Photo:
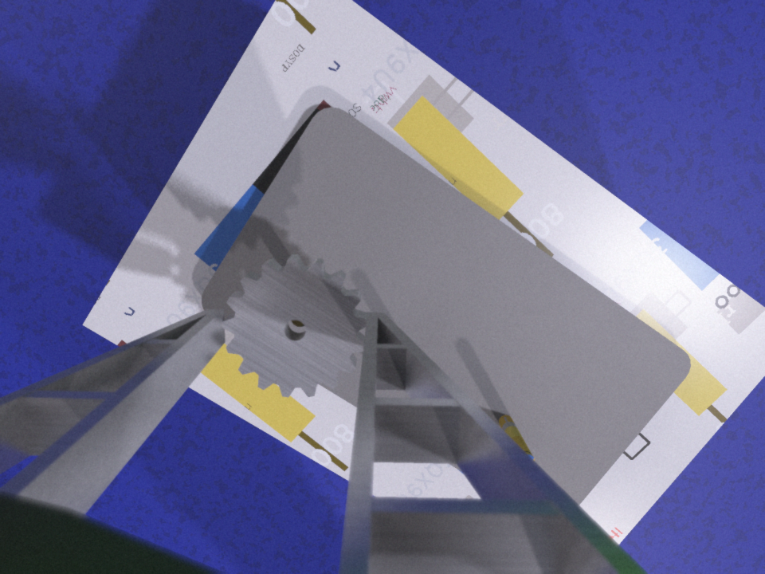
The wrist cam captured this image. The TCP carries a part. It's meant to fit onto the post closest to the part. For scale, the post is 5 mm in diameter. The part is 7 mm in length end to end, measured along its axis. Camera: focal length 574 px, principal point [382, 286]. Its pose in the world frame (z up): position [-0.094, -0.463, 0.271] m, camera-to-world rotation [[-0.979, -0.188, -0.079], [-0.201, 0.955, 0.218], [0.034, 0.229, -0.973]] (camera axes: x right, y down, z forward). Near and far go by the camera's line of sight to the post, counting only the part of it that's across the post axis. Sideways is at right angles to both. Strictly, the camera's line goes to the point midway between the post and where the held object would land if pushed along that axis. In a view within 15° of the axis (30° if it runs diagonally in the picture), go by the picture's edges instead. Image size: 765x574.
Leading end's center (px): [298, 322]
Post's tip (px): [299, 319]
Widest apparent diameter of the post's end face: 17 px
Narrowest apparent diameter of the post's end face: 16 px
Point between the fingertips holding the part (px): [295, 327]
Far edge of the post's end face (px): [296, 326]
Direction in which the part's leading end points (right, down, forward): [0.00, -0.22, 0.98]
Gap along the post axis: 4 mm
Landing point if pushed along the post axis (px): [300, 319]
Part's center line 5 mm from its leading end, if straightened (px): [296, 328]

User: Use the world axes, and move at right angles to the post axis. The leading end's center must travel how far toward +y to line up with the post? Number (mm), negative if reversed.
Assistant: 0

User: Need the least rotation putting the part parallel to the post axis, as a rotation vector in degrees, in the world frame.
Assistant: [0, -2, 0]

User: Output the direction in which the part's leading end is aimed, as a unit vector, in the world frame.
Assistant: [-0.04, 0.00, -1.00]

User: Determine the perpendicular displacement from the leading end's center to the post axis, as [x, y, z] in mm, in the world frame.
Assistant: [0.2, 0.0, 0.0]

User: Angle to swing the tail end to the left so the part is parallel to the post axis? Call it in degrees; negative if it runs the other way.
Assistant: -2.1

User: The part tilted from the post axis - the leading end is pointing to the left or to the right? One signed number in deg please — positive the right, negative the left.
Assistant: 2.1
